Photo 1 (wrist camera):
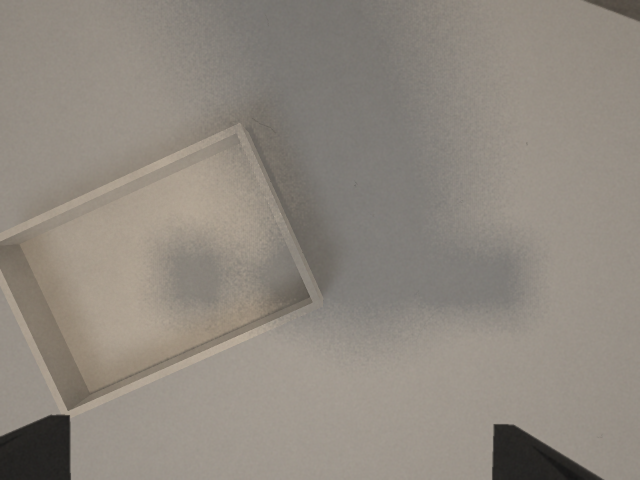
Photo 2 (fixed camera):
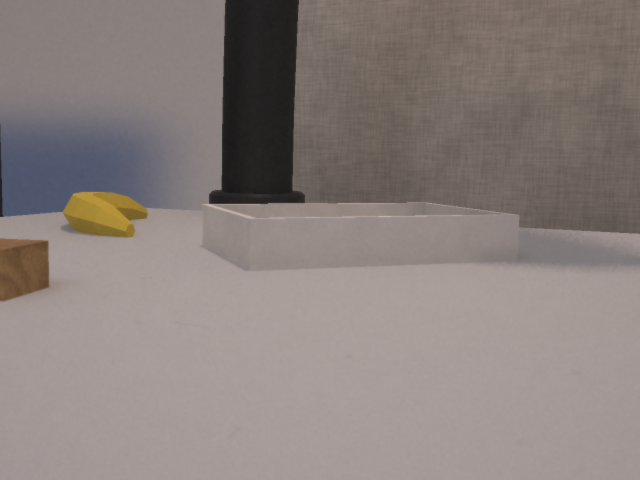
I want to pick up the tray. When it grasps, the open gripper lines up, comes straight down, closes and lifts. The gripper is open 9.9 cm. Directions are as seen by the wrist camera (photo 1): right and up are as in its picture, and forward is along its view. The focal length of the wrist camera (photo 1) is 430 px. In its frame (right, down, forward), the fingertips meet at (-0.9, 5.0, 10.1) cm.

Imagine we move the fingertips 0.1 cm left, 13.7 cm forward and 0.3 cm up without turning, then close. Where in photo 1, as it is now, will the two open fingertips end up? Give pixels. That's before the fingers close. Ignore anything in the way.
(212, 322) and (391, 325)

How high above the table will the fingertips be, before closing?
1.3 cm

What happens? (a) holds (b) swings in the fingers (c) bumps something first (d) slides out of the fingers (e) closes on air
a

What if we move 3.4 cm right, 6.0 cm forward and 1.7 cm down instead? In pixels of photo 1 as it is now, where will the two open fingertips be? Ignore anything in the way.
(254, 415) and (520, 421)
